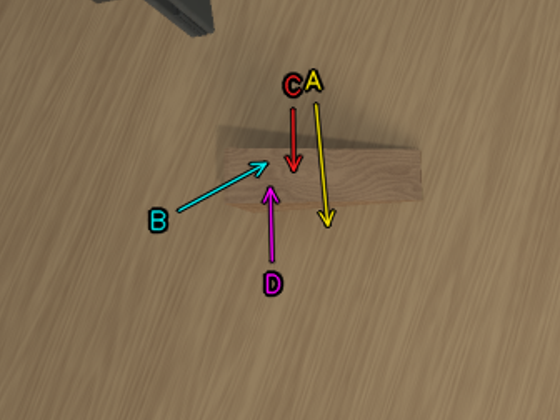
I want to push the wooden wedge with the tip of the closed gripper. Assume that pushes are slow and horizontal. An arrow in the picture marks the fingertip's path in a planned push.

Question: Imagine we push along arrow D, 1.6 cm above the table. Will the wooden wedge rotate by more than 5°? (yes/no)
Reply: yes
